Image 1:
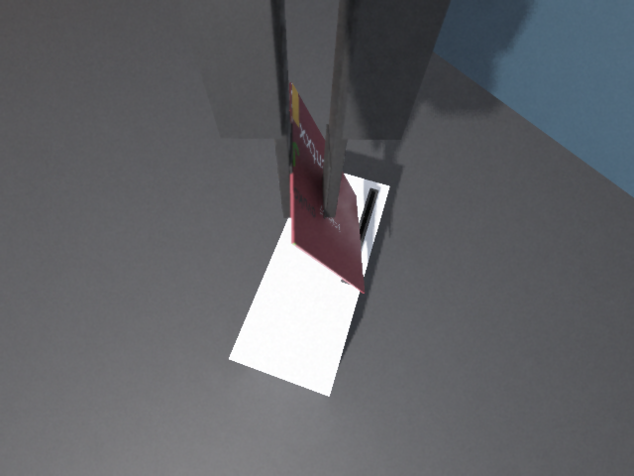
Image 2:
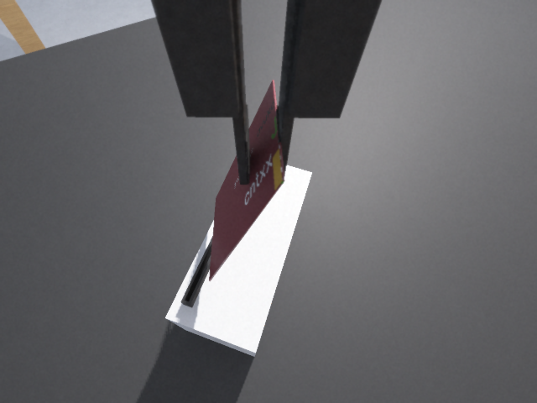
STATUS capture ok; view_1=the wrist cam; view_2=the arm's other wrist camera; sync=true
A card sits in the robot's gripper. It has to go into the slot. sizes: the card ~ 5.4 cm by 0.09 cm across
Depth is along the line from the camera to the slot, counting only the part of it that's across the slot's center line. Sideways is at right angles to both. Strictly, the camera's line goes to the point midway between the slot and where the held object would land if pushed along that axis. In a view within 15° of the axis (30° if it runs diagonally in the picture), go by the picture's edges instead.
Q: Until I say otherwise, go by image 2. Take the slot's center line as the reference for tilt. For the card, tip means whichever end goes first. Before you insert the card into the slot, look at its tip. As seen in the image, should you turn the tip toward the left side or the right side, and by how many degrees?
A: The right side, 21.7 degrees
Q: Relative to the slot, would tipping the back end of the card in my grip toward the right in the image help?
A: No
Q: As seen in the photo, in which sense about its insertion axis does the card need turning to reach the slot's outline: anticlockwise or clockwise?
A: clockwise
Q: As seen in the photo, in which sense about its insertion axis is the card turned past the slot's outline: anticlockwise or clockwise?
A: anticlockwise
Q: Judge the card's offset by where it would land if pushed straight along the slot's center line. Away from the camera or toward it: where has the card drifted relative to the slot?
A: Away from it
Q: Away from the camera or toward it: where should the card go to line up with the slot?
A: Toward it
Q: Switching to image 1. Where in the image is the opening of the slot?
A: (361, 231)
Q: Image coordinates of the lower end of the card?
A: (359, 242)
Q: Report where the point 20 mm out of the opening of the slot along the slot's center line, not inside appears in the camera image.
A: (367, 213)
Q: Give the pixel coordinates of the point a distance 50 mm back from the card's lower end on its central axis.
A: (330, 204)
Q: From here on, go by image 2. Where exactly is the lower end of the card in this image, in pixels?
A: (213, 235)
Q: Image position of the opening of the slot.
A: (209, 253)
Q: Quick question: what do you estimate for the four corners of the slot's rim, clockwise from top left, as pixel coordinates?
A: (226, 213), (229, 214), (188, 301), (184, 300)
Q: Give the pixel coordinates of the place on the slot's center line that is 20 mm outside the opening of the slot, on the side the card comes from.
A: (204, 239)
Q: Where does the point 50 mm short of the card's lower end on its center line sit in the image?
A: (242, 183)
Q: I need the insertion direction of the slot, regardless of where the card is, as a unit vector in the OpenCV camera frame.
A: [-0.05, 0.52, 0.85]
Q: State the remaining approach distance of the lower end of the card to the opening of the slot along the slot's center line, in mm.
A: 5 mm
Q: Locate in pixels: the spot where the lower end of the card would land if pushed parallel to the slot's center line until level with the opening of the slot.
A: (214, 239)
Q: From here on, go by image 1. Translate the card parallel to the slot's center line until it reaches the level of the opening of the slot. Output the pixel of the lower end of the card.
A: (358, 246)
